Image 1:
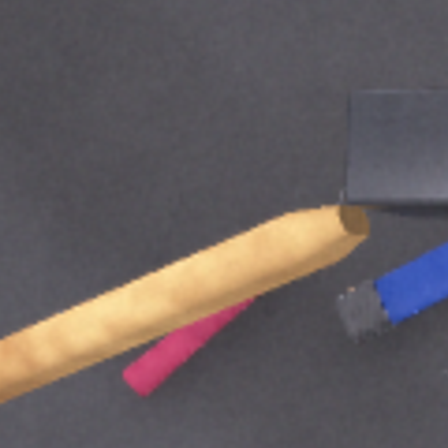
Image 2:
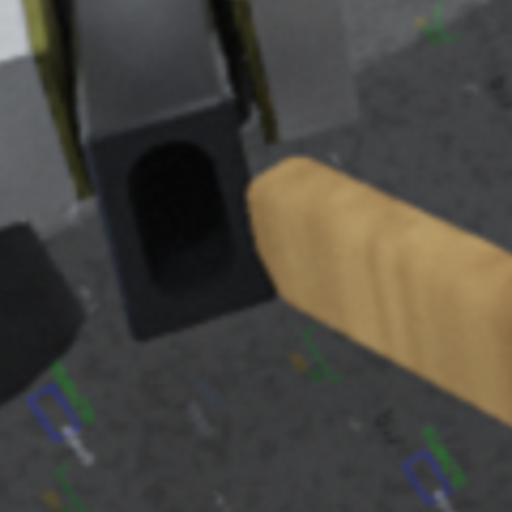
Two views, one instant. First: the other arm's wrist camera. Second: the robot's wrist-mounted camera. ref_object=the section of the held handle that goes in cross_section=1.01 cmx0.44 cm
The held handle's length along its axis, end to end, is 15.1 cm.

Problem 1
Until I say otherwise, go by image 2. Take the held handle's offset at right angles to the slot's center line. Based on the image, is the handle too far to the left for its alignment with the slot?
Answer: No
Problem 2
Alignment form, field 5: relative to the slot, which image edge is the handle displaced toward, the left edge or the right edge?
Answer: Right edge
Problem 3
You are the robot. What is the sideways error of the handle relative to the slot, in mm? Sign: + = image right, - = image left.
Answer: +5.4 mm
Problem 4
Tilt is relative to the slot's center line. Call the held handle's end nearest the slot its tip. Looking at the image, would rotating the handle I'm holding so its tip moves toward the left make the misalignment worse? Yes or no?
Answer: Yes
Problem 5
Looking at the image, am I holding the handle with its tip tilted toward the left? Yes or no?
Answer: Yes
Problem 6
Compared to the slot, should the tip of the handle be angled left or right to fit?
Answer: Right.
